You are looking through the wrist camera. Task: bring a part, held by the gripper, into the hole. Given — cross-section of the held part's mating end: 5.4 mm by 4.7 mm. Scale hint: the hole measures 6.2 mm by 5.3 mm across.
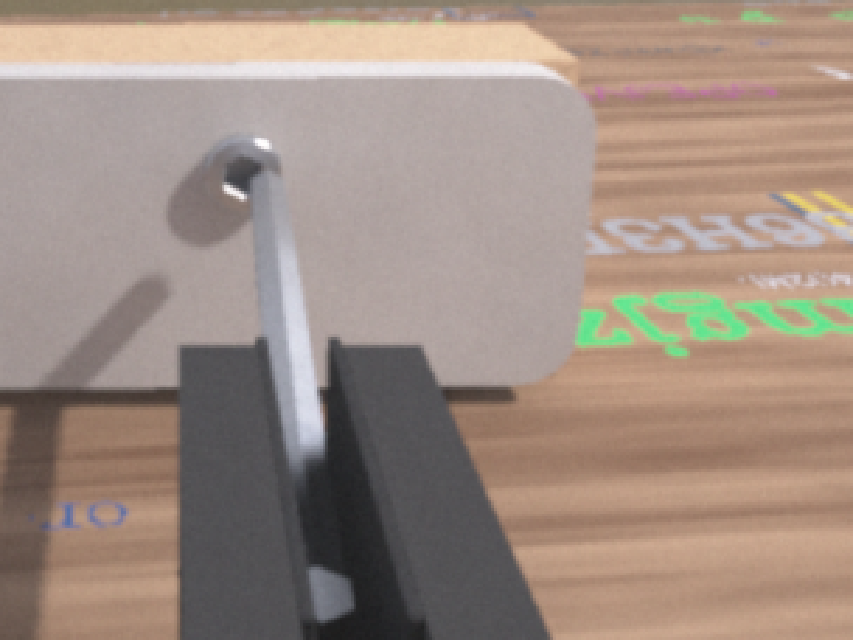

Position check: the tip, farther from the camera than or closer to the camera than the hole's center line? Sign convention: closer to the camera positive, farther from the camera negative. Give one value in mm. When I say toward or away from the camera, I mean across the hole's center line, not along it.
-1.0

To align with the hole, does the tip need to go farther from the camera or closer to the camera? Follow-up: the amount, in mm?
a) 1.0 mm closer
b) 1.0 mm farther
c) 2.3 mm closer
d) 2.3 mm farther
a

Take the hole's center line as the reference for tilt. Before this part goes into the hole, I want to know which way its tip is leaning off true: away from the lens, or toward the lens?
Toward the lens

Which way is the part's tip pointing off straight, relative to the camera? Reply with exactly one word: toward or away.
toward

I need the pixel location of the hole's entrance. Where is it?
(244, 176)

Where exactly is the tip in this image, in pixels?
(267, 186)

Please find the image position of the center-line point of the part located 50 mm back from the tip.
(291, 399)

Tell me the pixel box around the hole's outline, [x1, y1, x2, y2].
[225, 157, 263, 195]

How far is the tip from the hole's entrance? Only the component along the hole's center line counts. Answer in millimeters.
3.6 mm

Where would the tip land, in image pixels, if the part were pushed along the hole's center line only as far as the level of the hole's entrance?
(264, 178)

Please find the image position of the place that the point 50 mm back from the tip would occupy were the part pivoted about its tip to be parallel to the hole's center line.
(318, 363)
